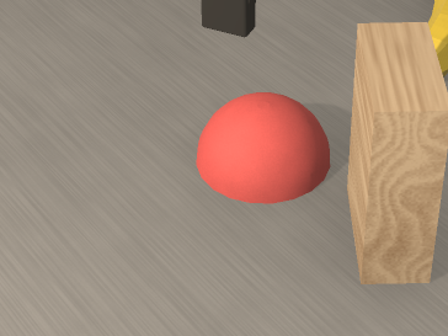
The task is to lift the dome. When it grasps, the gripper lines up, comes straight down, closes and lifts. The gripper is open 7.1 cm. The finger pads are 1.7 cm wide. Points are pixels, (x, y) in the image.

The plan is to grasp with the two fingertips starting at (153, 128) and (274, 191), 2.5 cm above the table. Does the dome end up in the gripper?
No.
